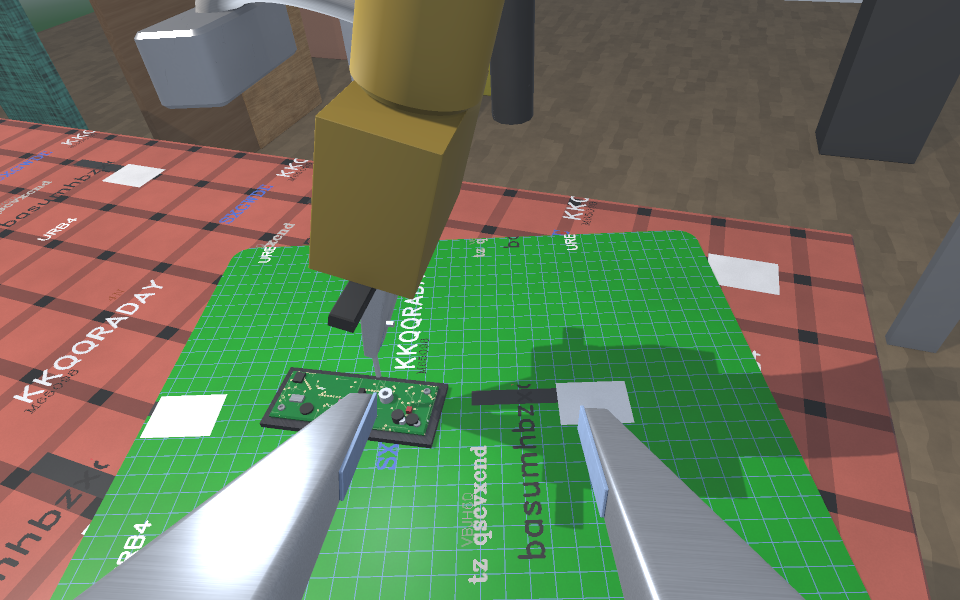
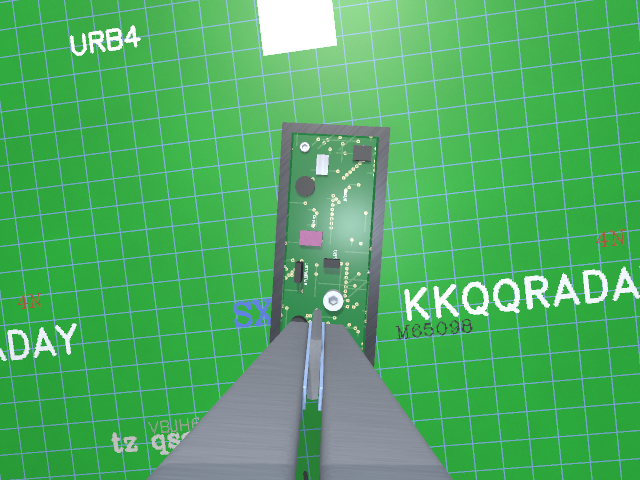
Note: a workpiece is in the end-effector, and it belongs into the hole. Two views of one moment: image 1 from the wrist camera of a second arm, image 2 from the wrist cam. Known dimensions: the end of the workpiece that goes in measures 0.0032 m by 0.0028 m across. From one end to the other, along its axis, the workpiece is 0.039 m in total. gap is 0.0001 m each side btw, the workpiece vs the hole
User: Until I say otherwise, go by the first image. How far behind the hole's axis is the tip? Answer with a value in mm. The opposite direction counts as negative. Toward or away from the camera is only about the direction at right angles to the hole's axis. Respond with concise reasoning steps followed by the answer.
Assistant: Tip at (378, 375), hole at (385, 393)
Gap along the axis ≈ 19.6 mm
Pushed straight in, it lands at (384, 399)
Its miss has a component of 6.0 px toward the viewer
Scale that way ≈ 1.4 px/mm
Offset = 6.0 / 1.4 = 4.3 mm
Answer: -4.3
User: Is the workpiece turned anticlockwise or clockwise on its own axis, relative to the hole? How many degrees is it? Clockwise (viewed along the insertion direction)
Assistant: 0°
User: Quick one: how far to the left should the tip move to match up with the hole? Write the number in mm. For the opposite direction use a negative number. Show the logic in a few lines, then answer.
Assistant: Tip at (378, 375), hole at (385, 393)
Gap along the axis ≈ 19.6 mm
Pushed straight in, it lands at (384, 399)
Its miss has a component of 2.1 px to the left
Scale that way ≈ 1.86 px/mm
Offset = 2.1 / 1.86 = 1.1 mm
Answer: -1.1
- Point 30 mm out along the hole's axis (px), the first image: (375, 356)
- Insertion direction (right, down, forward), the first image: [0.05, 0.74, 0.67]
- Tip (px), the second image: (317, 313)
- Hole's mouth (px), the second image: (333, 301)
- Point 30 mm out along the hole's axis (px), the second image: (329, 317)
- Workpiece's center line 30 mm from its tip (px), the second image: (316, 337)
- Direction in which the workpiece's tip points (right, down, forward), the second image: [0.01, -0.05, 1.00]
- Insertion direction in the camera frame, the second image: [0.07, -0.04, 1.00]
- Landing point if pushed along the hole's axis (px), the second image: (321, 303)
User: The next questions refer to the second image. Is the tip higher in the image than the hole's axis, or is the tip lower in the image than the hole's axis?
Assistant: Lower
